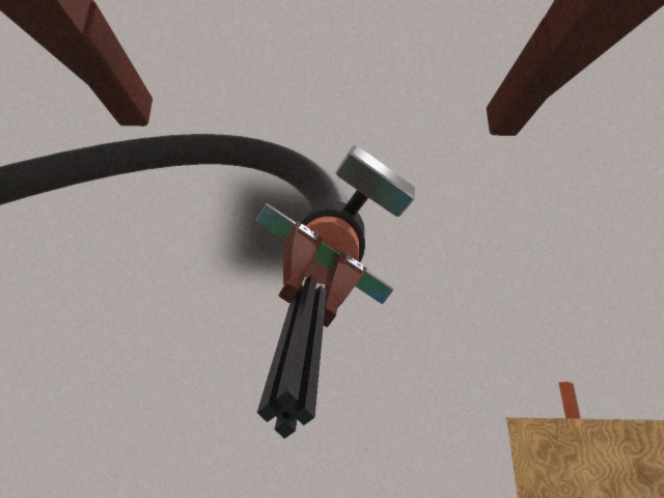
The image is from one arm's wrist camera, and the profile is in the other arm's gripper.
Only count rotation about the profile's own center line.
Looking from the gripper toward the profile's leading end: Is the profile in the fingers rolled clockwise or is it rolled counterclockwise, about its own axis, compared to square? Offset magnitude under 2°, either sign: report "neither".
counterclockwise
